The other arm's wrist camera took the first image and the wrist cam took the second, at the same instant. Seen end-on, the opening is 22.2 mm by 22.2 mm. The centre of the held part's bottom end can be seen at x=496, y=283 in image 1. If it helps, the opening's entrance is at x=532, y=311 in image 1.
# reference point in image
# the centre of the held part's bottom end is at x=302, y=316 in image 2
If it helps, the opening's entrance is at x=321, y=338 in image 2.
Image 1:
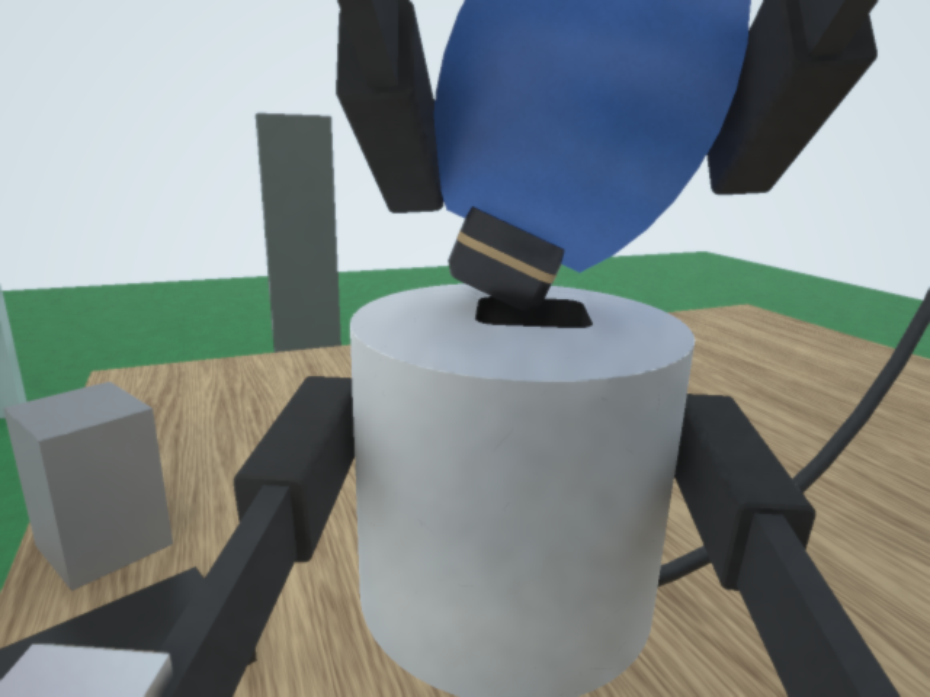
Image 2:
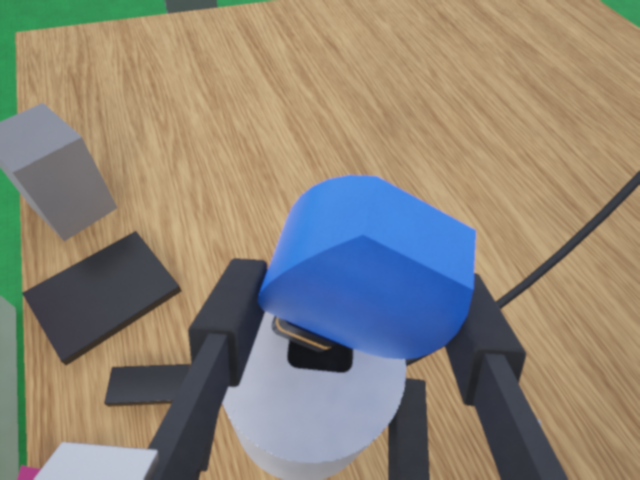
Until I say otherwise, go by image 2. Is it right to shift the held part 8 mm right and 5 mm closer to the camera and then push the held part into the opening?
No. Swing the held part's tail end 21° left and 4° farther from the camera, pivoting on its bottom. Roll it 9° counterclockwise, as seen from its tail end. Then make that move, and push it straight in.

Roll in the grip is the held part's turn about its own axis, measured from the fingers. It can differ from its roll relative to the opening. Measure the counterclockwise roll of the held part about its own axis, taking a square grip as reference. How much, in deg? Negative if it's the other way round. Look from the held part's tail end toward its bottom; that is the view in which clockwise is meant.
-10
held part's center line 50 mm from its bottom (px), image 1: x=610, y=31
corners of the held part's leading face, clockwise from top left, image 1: x=446, y=275, x=467, y=257, x=540, y=291, x=529, y=314
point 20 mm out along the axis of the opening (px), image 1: x=538, y=208
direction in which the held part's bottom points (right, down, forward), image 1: [-0.38, 0.84, 0.40]
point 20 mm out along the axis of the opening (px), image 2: x=326, y=313
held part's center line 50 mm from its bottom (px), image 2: x=381, y=261
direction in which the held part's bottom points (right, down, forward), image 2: [-0.42, 0.42, 0.80]
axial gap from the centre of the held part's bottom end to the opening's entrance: 4 mm
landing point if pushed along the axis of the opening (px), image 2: x=301, y=321
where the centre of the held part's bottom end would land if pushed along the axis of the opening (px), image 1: x=495, y=302
